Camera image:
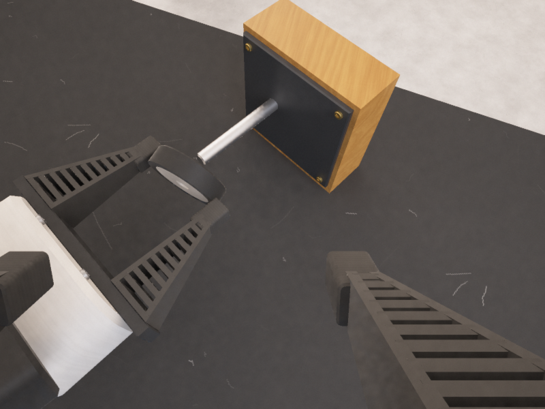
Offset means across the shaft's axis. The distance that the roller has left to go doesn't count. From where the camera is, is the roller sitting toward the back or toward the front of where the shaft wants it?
front

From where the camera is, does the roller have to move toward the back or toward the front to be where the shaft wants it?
back

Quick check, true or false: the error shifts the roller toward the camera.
True

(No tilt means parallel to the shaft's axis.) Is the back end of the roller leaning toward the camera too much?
No

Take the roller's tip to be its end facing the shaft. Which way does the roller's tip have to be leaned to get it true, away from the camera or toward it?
Away

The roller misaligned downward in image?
Yes

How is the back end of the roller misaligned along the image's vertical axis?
Tilted down
